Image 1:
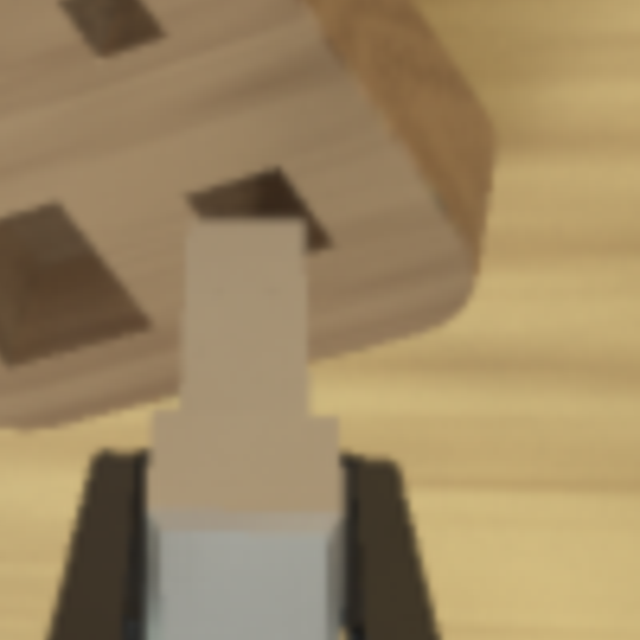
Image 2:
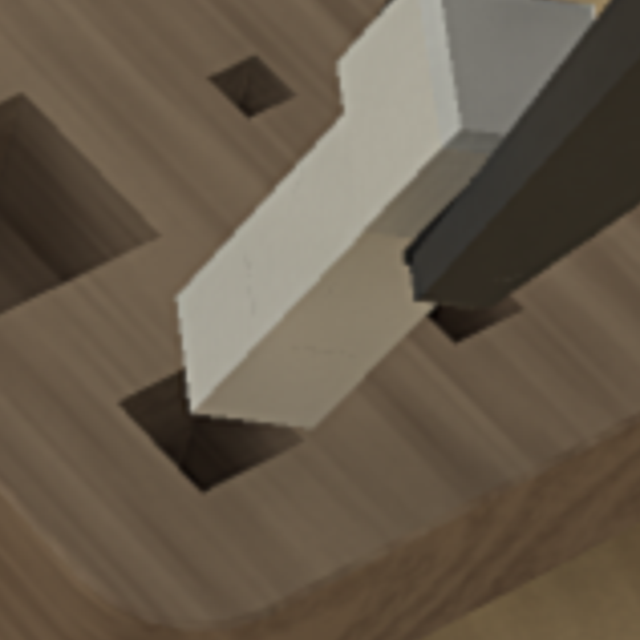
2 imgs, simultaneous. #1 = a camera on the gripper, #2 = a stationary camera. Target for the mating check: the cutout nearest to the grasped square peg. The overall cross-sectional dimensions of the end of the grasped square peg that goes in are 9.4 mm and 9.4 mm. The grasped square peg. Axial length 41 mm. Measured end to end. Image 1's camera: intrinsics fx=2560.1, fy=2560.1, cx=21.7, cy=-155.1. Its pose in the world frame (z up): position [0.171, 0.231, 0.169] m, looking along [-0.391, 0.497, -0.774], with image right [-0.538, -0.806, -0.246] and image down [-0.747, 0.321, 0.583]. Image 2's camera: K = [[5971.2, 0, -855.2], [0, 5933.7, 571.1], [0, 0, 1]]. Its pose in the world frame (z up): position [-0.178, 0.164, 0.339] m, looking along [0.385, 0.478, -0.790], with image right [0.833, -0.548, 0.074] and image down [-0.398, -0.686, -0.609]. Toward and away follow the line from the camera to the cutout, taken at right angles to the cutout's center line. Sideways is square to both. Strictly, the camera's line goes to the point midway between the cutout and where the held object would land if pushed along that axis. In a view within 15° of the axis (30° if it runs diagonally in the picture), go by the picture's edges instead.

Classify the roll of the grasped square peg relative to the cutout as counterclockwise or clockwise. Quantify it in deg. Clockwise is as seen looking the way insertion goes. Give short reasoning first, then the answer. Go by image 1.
Across its tip, its midline runs from [188, 266] to [302, 268]
Matched to the cutout, that would run from [195, 290] to [295, 244]
So it's rolled about 30° clockwise
Answer: Clockwise, 30°

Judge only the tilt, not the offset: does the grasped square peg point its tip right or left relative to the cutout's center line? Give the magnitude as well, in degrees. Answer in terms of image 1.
Left, 8°

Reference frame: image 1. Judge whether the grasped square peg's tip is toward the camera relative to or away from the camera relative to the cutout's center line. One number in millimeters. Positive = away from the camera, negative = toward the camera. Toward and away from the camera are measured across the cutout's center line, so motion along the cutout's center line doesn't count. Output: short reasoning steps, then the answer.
Image 1: tip at [245, 267], cutout at [259, 221]
Image 2: tip at [242, 365], cutout at [210, 421]
Let g be the gap along the axis, d the offset away from image 1's camera, and s the offset to the right in image 1
s ≈ -0.2 mm
In image 1 it looks 3.9 mm out along the axis: 0.71 g + 0.7 d = 3.9
In image 2 it looks 0.8 mm across the axis (right is positive): -0.97 d + 0.23 s = 0.8
Solving: g = 6.4 mm, d = -0.9 mm
Answer: -0.9

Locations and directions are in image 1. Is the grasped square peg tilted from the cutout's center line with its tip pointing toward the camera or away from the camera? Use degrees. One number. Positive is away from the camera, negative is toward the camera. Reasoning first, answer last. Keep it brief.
If it were straight, the grasped square peg would be seen about 47° from end-on
It's seen about 33° from end-on
Its rear end leans 47 - 33 = 14° toward the camera, so its tip points away from the camera
Answer: 14
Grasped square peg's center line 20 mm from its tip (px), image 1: [244, 414]
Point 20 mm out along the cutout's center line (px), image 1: [214, 399]
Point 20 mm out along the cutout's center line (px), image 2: [273, 239]
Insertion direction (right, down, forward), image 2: [-0.07, 0.61, 0.79]
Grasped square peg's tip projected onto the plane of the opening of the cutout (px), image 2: [222, 421]
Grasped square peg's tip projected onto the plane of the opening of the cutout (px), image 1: [259, 213]

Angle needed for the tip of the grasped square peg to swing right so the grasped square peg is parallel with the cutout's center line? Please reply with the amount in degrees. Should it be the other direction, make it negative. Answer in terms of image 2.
16
